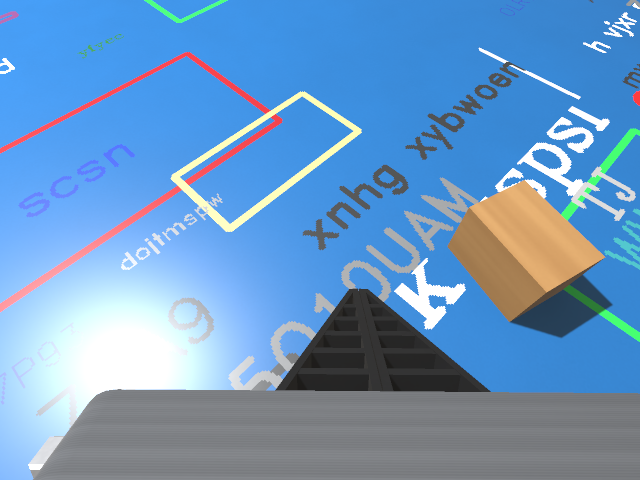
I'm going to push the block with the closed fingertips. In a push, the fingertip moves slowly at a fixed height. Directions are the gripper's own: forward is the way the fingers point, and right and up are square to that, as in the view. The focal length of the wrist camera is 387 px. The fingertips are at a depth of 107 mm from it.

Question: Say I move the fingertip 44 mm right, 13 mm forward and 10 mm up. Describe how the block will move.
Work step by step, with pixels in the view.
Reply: The push goes from (357, 308) to (502, 256).
In the view, it goes mostly right.
The center of mass is at (516, 251). Projected to the push's height, it's at (519, 247).
The push's line passes through the center of mass.
Pushing right, through the center of mass, slides it with almost no turn.
Answer: It slides along with almost no turn.
